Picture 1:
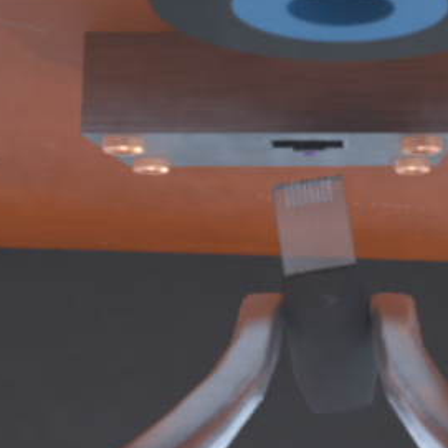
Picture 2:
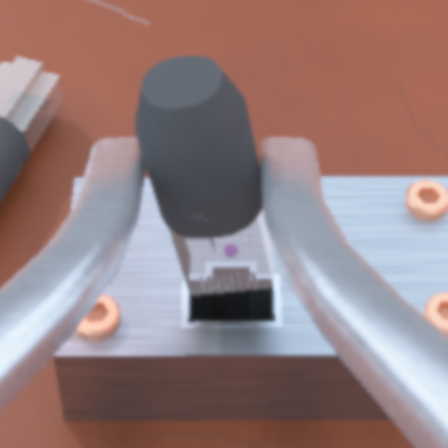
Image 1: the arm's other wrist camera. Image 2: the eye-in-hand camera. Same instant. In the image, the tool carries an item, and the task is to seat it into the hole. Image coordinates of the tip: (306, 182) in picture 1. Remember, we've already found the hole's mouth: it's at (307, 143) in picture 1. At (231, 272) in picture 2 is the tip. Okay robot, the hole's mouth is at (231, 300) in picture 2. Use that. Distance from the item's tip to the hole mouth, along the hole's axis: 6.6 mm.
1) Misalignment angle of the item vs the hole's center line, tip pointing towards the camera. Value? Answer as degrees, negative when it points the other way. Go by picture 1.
-1
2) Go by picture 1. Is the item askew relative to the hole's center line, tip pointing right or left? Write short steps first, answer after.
Tip at (306, 182)
30 mm back along its center line: (335, 362)
If it were straight, that would be at (305, 365)
The difference has a component of 30.0 px right
At about 6.17 px/mm, that's 30.0 / 6.17 = 4.9 mm
Its rear end leans asin(4.9 / 30) = 9° that way, so its tip points left
=> Left
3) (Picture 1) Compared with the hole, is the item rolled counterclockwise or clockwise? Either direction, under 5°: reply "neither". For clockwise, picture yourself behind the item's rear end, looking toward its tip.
neither
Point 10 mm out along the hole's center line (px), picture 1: (306, 202)
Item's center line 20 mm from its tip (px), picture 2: (206, 177)
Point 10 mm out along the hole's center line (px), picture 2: (231, 256)
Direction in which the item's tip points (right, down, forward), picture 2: [0.16, 0.75, 0.64]
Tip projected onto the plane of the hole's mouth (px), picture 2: (231, 300)
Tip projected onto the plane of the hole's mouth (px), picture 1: (307, 143)
